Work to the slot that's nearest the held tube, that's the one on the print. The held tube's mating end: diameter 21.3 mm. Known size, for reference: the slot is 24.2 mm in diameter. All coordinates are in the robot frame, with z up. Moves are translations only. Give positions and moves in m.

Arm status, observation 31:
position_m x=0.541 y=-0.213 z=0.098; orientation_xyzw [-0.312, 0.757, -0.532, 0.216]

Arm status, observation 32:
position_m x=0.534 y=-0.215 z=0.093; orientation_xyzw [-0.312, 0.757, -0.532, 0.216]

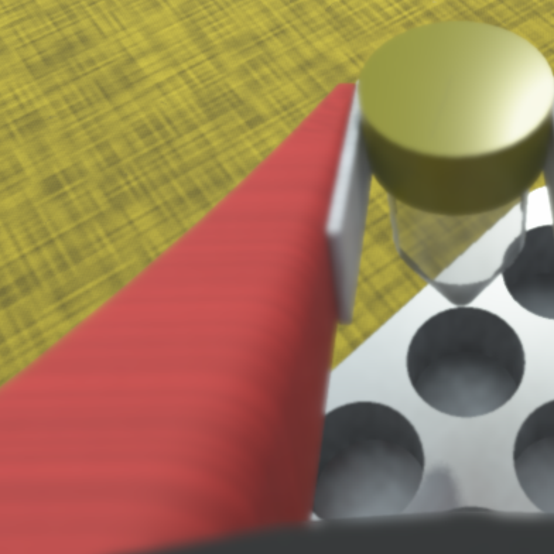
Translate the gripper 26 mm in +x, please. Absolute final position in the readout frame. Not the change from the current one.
x=0.560 y=-0.215 z=0.093
